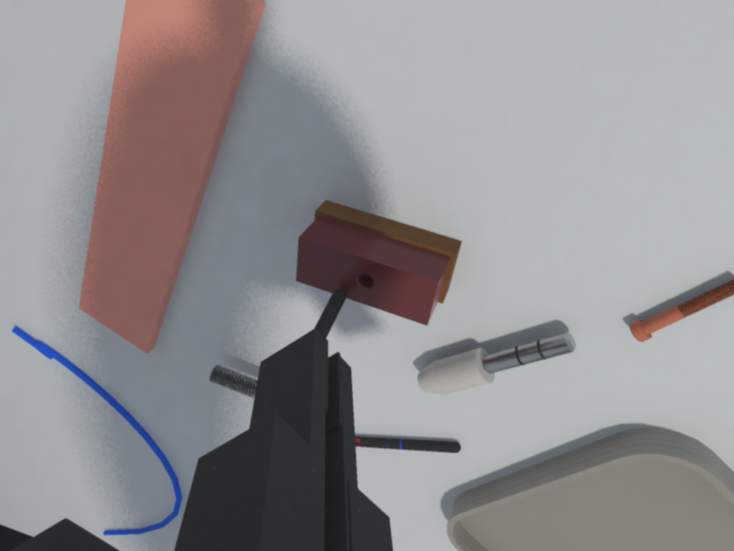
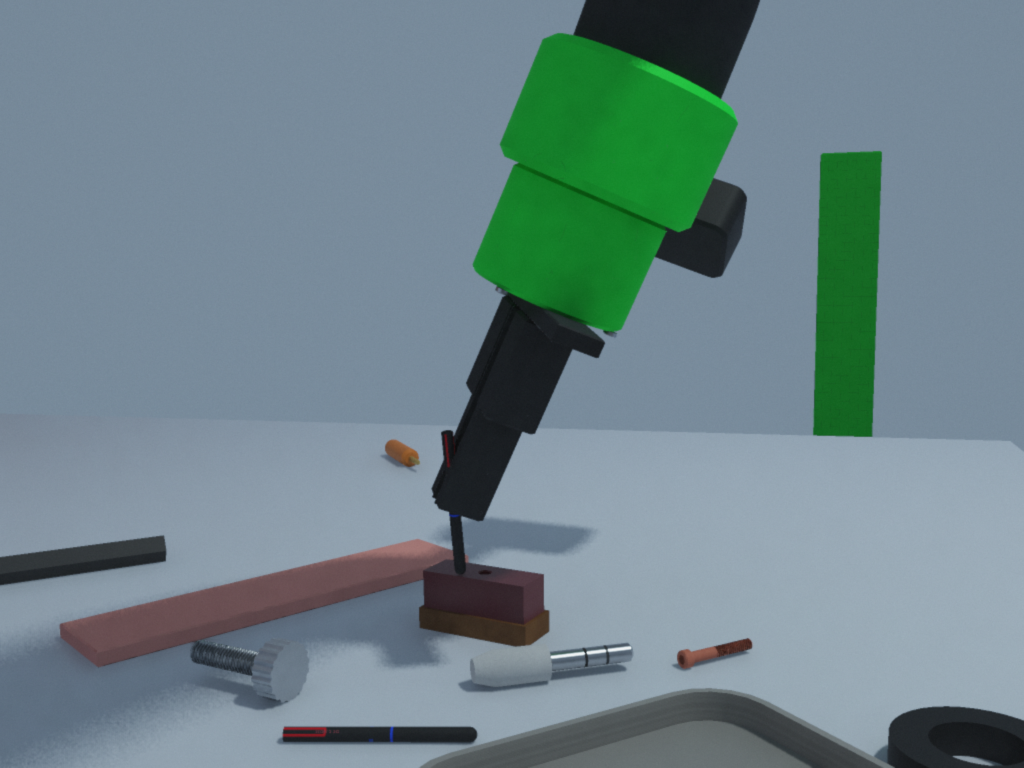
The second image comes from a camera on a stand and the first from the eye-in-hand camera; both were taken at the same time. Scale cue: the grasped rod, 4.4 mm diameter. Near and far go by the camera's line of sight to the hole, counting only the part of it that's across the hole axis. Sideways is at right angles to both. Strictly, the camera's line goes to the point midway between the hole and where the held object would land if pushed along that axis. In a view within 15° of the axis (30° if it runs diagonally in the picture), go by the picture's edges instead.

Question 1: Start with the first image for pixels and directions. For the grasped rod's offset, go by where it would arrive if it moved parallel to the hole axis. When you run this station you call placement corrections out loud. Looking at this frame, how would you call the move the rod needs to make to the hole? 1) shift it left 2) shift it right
2
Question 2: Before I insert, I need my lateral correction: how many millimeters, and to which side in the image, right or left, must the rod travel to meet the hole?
4.2 mm, right
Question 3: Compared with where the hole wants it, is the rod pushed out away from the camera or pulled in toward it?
Pushed out
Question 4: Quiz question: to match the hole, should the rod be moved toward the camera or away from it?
Toward it
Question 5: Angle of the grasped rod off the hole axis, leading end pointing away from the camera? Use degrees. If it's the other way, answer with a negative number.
-10
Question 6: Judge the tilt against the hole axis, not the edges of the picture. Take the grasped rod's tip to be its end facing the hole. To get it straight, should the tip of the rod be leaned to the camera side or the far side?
Lean it 10° to the far side.
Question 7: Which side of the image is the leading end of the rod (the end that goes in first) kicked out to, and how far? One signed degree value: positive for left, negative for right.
6°
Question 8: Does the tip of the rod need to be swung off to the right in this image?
Yes.
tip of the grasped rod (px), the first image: (341, 291)
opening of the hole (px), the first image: (365, 281)
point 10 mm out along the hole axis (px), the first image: (352, 300)
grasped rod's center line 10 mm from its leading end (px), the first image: (329, 315)
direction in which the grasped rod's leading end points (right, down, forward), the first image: [0.33, -0.68, 0.65]
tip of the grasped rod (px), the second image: (460, 573)
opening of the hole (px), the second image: (484, 572)
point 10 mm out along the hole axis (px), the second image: (484, 546)
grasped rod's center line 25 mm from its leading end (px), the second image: (454, 513)
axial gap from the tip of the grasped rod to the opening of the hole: 0.2 mm
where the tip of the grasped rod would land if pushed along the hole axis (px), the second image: (460, 574)
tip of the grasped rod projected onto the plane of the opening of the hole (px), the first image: (342, 290)
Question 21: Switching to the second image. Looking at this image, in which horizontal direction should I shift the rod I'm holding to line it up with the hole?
To the right.
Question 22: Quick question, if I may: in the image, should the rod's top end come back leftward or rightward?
It should come back 4° rightward.
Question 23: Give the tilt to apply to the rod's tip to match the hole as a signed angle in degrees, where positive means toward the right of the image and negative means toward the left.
-4°
